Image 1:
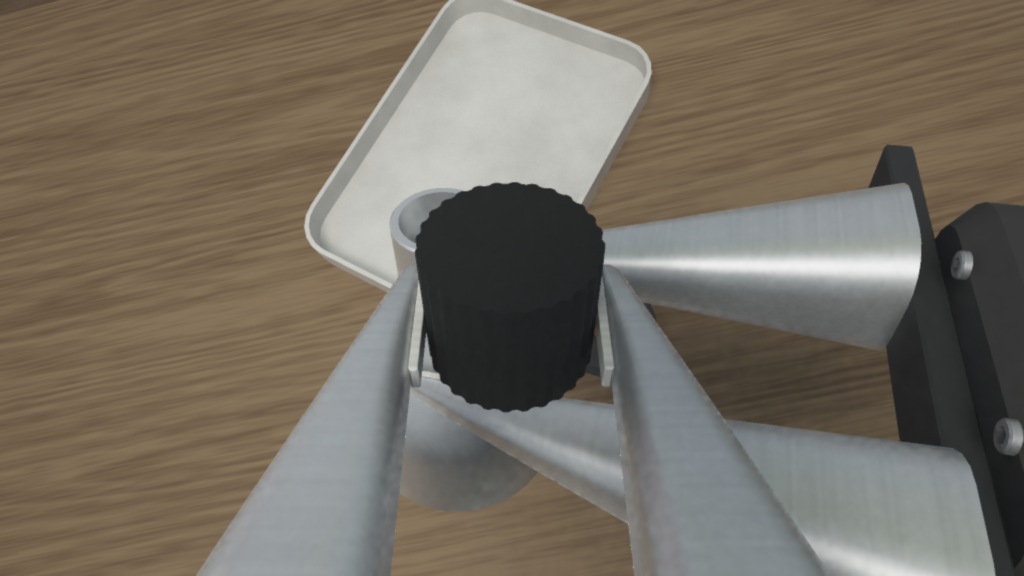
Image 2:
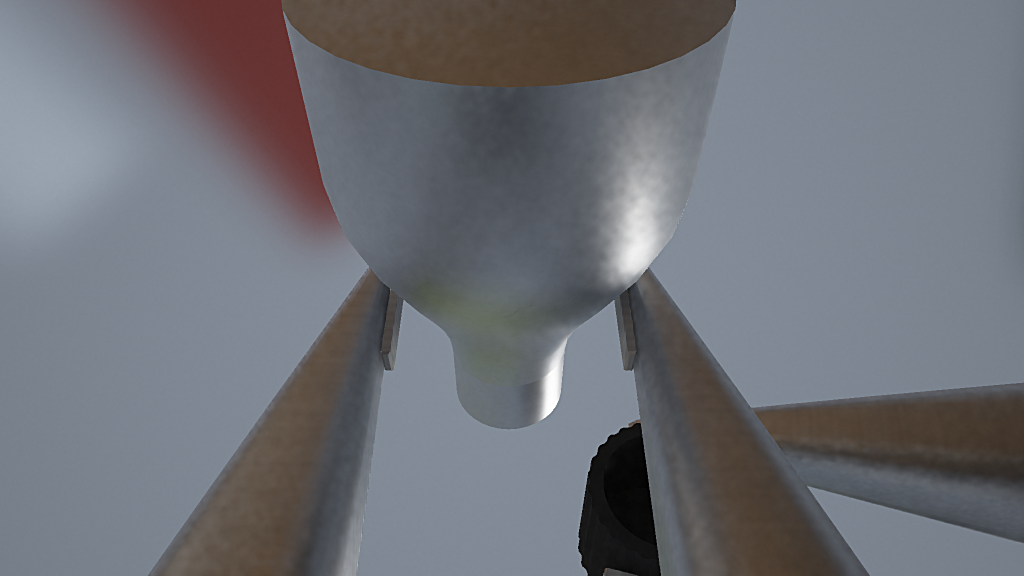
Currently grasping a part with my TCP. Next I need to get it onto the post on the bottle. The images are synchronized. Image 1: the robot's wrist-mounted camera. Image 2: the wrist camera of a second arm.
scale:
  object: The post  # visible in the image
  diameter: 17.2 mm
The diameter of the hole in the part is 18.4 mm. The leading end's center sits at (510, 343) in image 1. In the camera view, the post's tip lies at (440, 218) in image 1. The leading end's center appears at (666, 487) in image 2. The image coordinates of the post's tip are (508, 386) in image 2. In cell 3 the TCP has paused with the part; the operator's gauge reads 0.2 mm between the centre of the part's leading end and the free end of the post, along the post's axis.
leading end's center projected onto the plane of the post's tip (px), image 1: (510, 343)
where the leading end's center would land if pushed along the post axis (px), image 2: (666, 487)
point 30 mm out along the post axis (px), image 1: (422, 53)
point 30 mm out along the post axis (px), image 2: (508, 479)
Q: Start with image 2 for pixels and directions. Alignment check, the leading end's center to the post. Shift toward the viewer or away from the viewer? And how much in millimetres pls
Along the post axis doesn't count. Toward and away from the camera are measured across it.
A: 13.6 mm away
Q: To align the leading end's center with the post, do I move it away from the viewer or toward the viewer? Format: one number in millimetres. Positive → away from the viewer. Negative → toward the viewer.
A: 13.6
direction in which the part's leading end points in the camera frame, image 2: [0.00, -0.71, -0.70]
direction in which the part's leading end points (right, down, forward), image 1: [0.01, 0.68, 0.73]
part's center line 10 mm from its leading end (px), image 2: (655, 519)
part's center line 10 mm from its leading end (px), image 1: (510, 295)
